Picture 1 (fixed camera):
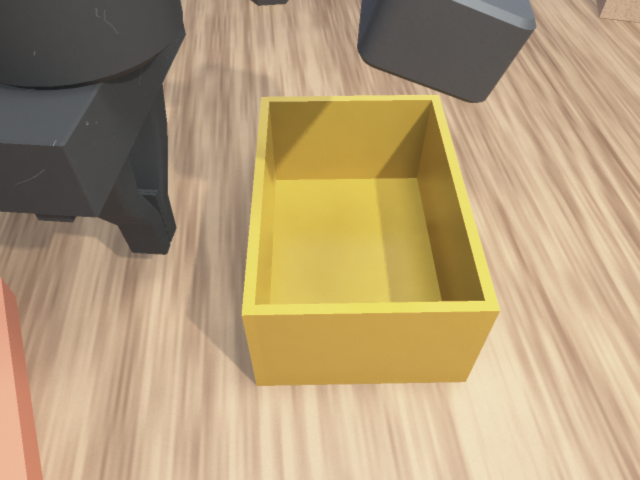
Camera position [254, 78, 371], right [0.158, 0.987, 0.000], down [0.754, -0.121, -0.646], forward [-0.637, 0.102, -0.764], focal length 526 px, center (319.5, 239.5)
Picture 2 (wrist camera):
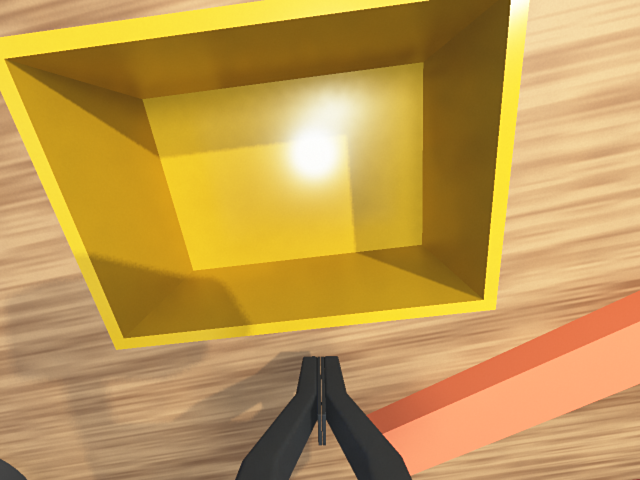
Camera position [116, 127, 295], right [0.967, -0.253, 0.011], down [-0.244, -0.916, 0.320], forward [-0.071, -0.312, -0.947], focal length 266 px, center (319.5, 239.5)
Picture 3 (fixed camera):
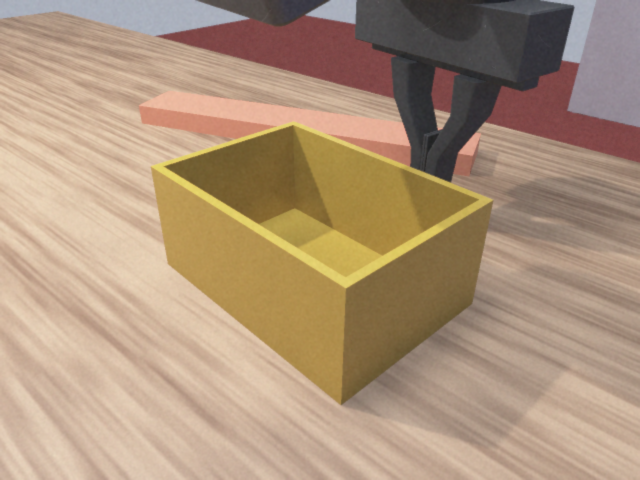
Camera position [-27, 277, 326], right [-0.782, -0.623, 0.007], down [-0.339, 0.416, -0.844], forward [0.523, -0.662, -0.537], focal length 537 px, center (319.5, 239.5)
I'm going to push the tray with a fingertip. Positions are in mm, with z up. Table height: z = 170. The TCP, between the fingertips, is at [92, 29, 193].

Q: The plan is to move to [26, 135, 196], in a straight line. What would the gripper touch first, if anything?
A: The tray

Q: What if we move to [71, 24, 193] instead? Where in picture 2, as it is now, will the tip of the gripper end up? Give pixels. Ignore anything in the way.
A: [282, 385]
